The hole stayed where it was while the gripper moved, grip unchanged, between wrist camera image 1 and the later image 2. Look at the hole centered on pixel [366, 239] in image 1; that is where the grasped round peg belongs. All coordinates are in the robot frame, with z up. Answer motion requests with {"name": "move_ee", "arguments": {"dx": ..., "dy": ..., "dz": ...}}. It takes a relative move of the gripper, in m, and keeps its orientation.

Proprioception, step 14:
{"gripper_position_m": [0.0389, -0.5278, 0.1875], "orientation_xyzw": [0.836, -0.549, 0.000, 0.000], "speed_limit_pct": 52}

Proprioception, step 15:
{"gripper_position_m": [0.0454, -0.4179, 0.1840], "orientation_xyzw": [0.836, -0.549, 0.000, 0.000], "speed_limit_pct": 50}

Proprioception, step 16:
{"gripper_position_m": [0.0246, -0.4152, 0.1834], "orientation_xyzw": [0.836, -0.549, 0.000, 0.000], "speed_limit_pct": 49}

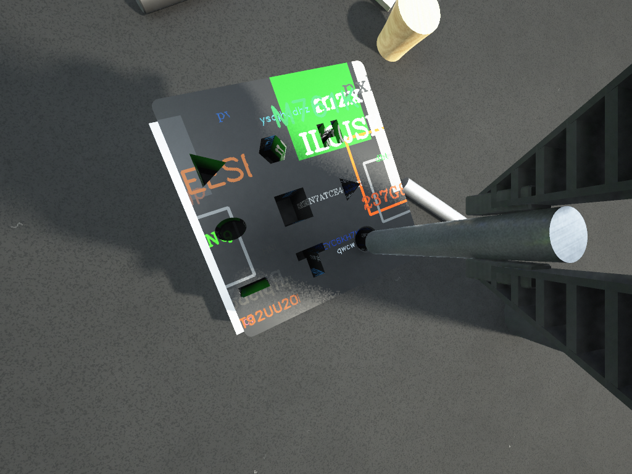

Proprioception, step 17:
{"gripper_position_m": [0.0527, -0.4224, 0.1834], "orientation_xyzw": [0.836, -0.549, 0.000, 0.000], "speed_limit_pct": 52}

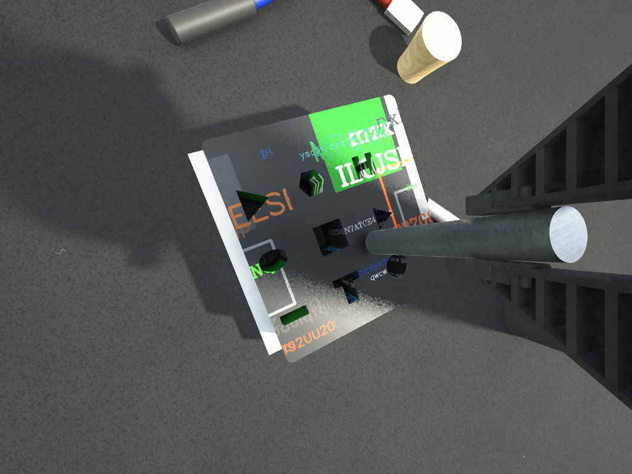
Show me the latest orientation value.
[0.836, -0.549, 0.000, 0.000]

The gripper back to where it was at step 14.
{"name": "move_ee", "arguments": {"dx": -0.0138, "dy": -0.1054, "dz": 0.0041}}
